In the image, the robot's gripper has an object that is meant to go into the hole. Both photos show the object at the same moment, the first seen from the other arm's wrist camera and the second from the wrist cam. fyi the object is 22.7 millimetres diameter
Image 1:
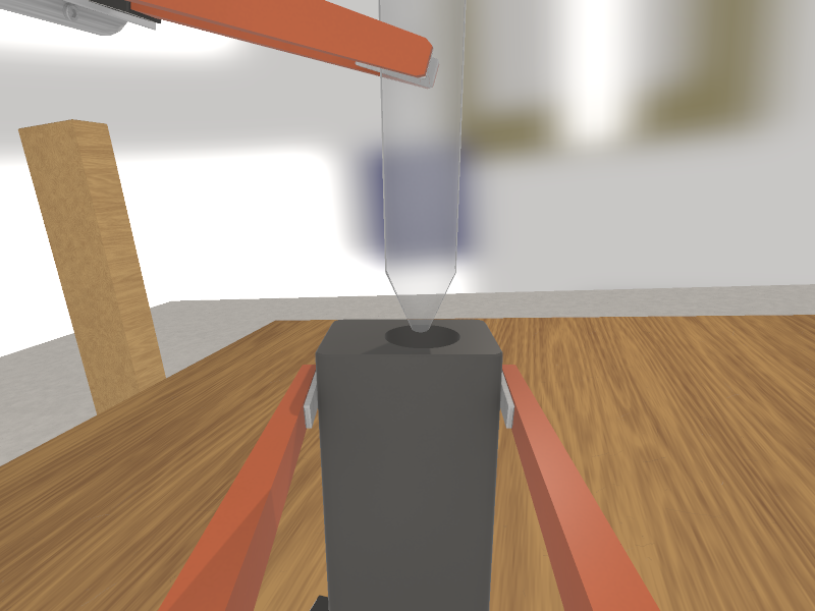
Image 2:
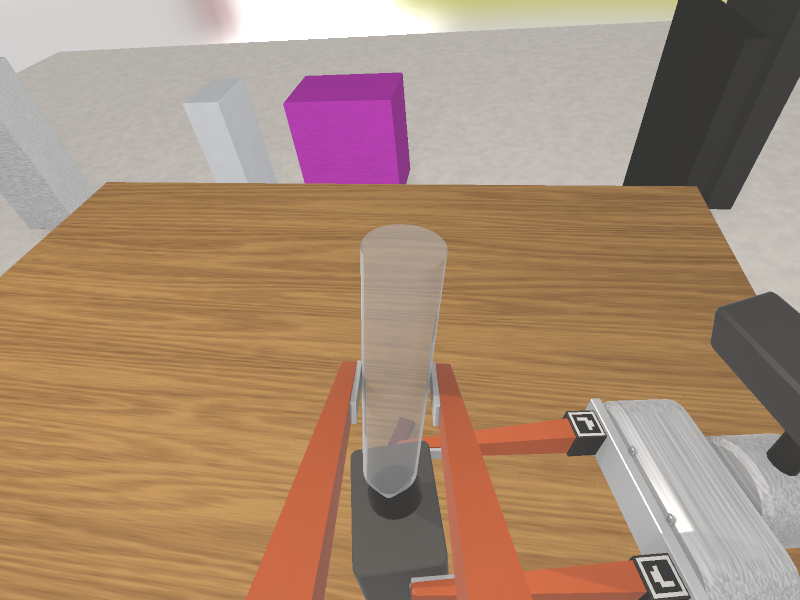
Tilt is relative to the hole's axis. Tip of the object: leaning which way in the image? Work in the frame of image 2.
Left

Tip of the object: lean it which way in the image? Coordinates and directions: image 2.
Right

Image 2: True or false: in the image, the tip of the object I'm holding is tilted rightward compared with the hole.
False

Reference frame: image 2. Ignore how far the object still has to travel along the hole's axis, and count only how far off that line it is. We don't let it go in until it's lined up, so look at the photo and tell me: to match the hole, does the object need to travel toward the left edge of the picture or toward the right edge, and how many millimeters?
Toward the right edge, 3 mm

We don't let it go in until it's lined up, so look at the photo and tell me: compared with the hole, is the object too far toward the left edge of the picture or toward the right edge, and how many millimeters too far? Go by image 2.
Toward the left edge, 3 mm
